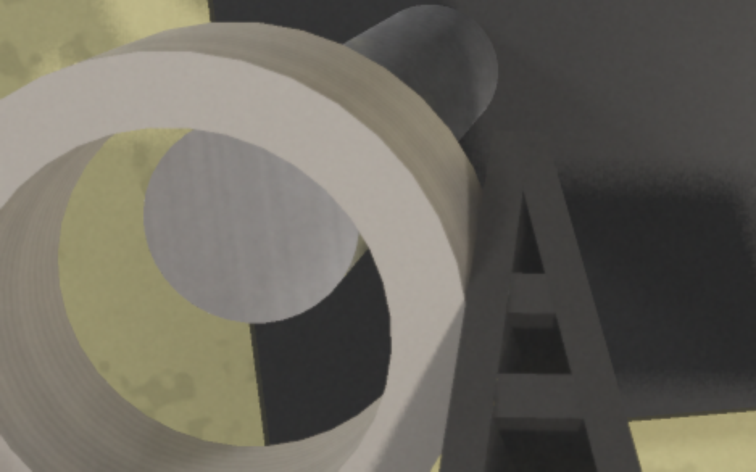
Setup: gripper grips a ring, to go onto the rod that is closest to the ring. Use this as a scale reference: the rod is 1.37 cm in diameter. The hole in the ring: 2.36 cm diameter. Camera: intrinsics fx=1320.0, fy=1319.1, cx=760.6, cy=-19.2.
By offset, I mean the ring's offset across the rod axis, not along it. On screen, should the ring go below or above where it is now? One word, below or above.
above

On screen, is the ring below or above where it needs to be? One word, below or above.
below

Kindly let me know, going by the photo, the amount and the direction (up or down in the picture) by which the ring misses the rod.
Down, 3 mm
